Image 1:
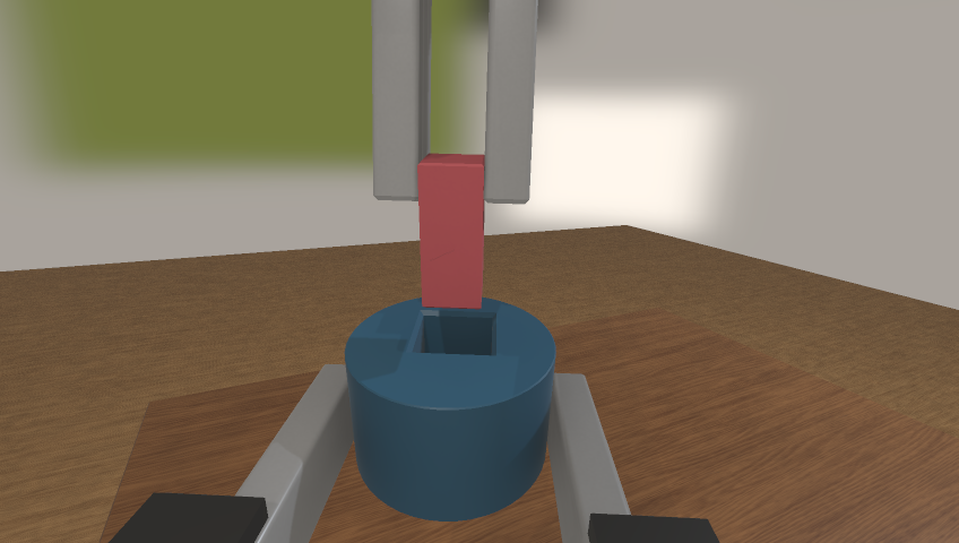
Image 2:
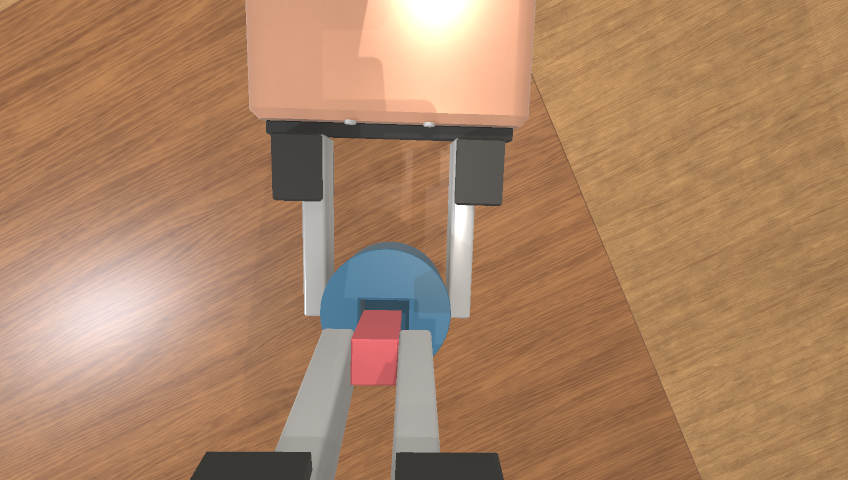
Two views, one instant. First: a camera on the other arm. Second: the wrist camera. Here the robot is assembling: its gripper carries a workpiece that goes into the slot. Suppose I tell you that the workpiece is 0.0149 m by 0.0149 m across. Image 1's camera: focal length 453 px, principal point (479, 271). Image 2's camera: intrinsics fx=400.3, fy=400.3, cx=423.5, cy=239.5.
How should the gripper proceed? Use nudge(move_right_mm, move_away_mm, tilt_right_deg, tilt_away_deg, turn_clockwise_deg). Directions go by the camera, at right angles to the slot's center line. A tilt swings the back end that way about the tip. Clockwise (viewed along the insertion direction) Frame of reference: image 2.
nudge(0.5, 2.2, 0, 0, 0)
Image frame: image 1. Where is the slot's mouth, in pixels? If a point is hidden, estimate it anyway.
(454, 330)
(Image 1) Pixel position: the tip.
(454, 296)
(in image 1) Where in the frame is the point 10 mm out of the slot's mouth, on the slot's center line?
(454, 299)
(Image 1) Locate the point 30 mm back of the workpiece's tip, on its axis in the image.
(453, 185)
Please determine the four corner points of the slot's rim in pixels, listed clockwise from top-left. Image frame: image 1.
(423, 311), (492, 314), (491, 352), (411, 349)
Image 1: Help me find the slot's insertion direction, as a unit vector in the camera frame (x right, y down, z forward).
[-0.02, 0.92, 0.39]
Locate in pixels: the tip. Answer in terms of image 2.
(382, 327)
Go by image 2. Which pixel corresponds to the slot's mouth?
(384, 324)
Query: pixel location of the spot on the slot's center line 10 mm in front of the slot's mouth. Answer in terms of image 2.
(382, 331)
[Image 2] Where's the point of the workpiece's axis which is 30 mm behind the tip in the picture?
(376, 355)
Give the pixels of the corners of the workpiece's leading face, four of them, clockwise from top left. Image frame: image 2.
(365, 310), (400, 311), (399, 344), (365, 344)
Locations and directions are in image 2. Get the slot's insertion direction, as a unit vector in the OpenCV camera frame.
[-0.03, -0.08, 1.00]
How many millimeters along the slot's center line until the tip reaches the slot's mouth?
12.0 mm
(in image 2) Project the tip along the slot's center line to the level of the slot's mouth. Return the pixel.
(384, 319)
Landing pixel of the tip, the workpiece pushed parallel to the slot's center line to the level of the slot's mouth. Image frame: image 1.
(454, 334)
